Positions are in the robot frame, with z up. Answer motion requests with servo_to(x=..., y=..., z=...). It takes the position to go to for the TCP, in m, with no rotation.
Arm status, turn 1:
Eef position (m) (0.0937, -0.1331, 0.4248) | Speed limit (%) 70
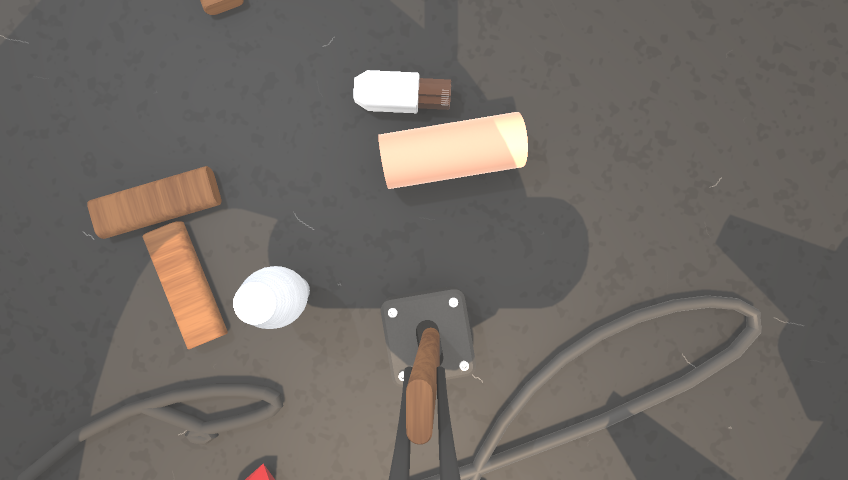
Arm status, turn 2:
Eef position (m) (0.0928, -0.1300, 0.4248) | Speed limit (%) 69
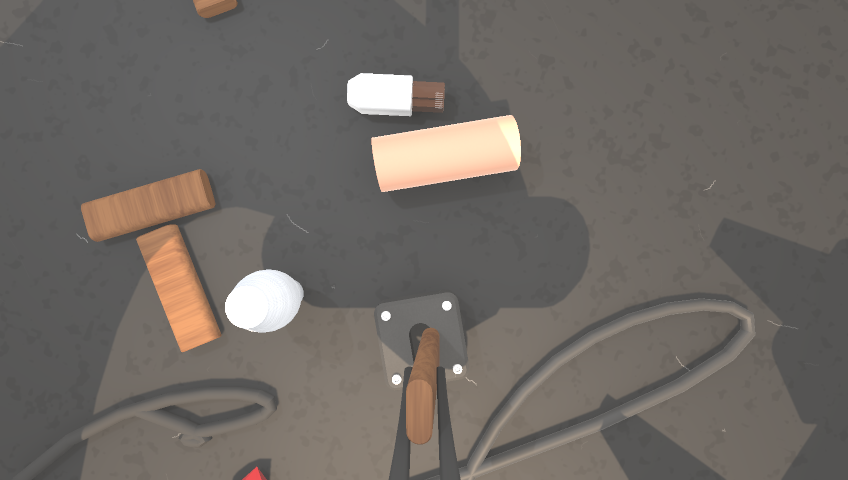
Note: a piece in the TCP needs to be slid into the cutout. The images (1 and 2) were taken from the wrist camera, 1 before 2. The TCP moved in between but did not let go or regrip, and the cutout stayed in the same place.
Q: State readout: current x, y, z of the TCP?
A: (0.0928, -0.1300, 0.4248)

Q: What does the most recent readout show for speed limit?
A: 69%
